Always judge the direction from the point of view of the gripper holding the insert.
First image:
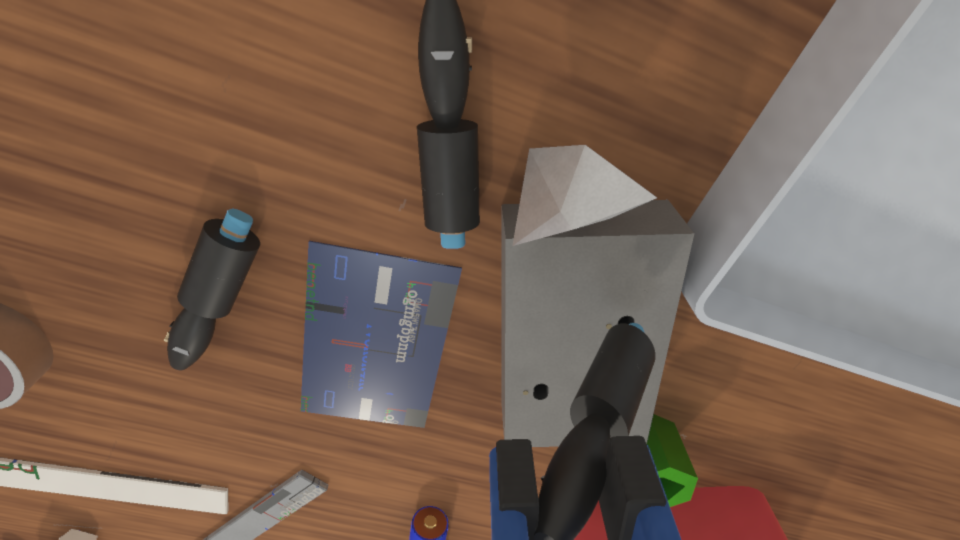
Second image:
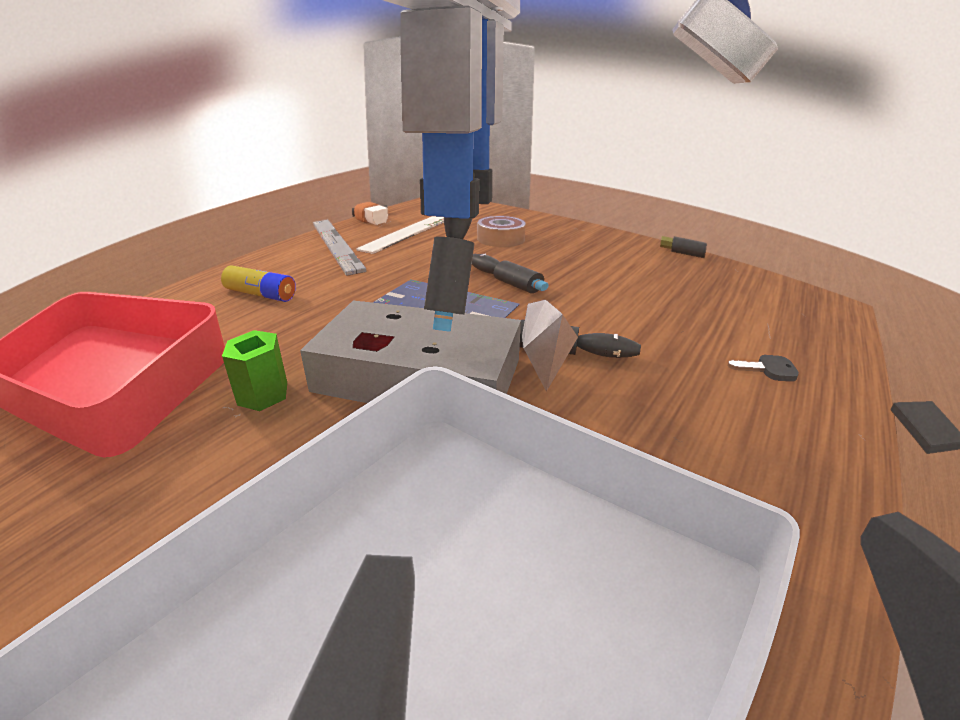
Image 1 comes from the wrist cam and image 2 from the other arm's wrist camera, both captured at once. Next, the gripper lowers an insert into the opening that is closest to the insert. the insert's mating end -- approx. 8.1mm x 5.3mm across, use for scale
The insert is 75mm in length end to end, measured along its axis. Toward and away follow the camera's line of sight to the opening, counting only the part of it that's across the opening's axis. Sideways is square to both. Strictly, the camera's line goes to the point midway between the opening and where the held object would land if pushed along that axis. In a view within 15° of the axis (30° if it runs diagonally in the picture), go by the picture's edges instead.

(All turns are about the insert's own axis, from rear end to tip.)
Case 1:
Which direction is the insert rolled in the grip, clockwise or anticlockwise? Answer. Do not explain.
Anticlockwise
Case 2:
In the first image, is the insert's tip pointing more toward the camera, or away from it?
Away
